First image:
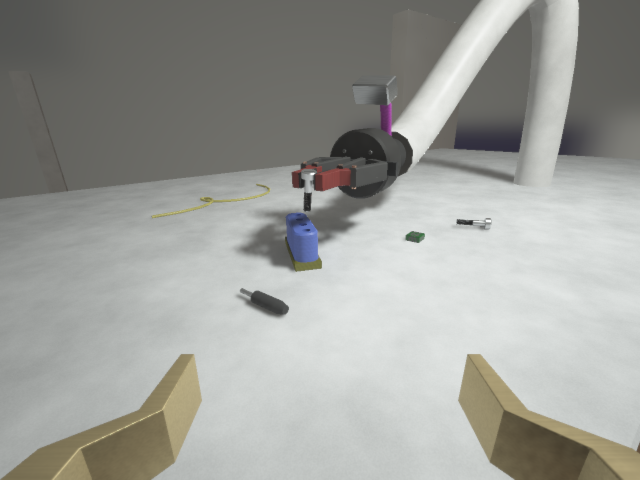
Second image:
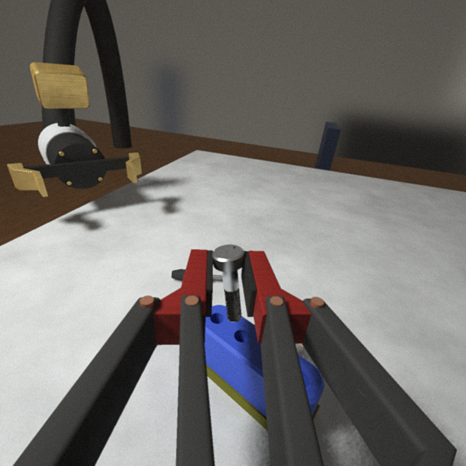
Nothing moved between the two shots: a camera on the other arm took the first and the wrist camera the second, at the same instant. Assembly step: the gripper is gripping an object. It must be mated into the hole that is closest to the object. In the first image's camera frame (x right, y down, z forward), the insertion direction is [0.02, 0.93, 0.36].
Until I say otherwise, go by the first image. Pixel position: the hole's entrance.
[302, 224]

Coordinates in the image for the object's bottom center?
[306, 210]

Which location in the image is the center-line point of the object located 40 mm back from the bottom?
[309, 171]

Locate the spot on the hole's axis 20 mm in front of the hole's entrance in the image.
[302, 205]

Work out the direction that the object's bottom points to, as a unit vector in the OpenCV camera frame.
[-0.07, 0.86, 0.50]

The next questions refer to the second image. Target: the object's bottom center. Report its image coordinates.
[234, 317]

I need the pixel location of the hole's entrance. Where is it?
[241, 335]

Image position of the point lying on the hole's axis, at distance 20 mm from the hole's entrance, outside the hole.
[245, 310]

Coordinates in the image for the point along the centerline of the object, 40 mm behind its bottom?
[227, 252]

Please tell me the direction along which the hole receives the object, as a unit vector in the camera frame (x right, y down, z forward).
[-0.09, 0.87, 0.49]

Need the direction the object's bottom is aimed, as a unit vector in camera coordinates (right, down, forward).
[0.08, 0.90, 0.44]

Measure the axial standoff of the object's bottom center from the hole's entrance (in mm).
15.6 mm

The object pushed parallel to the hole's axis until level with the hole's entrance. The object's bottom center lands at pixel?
[232, 336]

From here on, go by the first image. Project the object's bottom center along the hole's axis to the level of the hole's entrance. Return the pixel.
[307, 225]

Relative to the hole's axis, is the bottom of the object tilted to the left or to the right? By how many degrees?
left, 5 deg

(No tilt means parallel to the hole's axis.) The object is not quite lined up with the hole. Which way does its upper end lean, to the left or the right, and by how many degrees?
To the right, 5°

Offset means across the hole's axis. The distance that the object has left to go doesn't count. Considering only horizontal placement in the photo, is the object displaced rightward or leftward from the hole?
It's displaced rightward.

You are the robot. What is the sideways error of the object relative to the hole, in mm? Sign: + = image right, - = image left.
+4.7 mm

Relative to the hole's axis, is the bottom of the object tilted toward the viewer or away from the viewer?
away

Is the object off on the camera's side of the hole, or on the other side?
the camera's side

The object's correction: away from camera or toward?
Away from the camera.
